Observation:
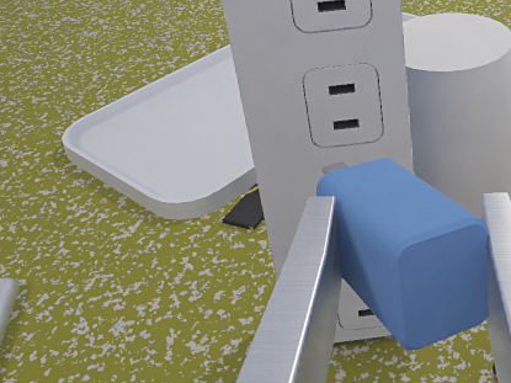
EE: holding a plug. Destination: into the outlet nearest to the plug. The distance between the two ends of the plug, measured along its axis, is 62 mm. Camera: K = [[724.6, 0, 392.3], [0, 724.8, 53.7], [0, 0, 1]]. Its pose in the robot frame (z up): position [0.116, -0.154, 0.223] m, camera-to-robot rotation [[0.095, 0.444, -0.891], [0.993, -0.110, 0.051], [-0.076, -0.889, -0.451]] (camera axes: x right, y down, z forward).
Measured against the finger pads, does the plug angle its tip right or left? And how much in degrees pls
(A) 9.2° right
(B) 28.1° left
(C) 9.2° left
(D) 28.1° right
B
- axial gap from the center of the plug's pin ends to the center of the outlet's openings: 28.1 mm
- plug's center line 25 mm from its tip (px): (371, 220)
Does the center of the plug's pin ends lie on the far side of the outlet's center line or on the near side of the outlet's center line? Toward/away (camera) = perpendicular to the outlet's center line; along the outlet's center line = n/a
far side
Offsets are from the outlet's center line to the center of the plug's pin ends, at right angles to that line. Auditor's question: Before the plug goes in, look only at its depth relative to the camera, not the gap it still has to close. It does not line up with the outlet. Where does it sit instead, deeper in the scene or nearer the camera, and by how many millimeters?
Deeper in the scene, 9.4 mm
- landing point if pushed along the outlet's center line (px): (332, 133)
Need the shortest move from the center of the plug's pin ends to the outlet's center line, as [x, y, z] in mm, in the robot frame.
[0.0, 4.6, 9.1]
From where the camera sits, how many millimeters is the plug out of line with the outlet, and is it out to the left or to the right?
4.0 mm, to the left
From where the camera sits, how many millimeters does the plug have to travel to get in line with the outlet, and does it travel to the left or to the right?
4.0 mm, to the right
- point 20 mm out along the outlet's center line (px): (346, 142)
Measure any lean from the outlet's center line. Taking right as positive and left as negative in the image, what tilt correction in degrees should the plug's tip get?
21.1°
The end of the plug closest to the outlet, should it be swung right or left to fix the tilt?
It should be swung right.
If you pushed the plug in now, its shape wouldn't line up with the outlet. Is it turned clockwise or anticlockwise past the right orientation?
It's turned clockwise past it.
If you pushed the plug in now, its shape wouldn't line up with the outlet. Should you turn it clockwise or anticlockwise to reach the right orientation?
Turn it anticlockwise.
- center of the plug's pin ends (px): (334, 187)
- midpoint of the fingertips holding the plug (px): (409, 234)
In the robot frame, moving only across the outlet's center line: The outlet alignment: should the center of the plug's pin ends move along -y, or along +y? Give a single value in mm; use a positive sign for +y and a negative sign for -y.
4.6
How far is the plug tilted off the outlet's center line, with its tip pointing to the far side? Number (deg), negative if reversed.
15.0
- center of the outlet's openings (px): (344, 107)
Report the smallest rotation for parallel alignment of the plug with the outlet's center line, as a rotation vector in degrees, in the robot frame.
[0, 13, -22]
